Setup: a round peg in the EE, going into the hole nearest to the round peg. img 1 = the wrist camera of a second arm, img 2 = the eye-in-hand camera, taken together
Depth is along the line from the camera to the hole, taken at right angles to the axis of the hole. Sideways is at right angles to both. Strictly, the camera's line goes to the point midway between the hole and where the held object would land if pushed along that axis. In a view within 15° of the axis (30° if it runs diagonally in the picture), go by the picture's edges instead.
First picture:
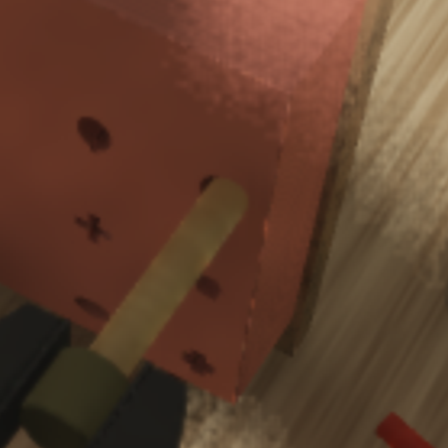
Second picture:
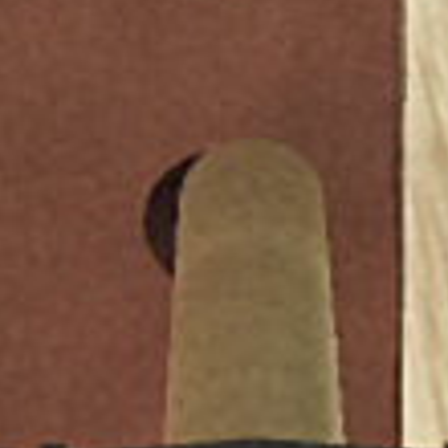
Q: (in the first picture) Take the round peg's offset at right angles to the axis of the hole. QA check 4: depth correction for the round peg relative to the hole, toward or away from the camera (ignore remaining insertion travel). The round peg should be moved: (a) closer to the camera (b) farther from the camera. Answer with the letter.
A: b

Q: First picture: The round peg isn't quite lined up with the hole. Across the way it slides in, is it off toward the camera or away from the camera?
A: toward

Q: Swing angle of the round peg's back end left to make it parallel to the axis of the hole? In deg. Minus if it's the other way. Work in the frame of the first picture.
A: 0

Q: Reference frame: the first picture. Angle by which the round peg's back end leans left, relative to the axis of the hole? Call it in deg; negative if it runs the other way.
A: 0

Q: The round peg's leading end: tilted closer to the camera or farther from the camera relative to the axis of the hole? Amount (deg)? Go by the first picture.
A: 0°
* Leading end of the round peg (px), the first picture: (229, 195)
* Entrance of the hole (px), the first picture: (220, 195)
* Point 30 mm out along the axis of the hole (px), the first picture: (137, 308)
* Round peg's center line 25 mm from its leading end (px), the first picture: (161, 290)
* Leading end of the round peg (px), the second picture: (251, 205)
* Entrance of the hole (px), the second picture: (219, 222)
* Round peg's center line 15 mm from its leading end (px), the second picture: (252, 313)
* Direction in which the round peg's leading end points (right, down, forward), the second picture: [0.01, -0.29, 0.96]
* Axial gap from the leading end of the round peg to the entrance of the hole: 0.2 mm
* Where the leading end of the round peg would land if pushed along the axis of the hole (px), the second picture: (251, 204)
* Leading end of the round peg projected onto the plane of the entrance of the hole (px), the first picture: (229, 195)

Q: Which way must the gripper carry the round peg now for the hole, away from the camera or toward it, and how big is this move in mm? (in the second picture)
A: Away from the camera, 1.1 mm.

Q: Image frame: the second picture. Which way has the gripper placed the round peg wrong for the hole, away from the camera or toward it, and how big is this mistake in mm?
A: Toward the camera, 1.1 mm.

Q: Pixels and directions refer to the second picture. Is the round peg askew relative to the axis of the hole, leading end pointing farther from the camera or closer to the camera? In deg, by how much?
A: 0°

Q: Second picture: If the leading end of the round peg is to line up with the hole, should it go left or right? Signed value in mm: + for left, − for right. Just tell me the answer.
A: +1.9

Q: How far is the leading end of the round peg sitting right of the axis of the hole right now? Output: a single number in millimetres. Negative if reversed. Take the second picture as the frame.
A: +1.9
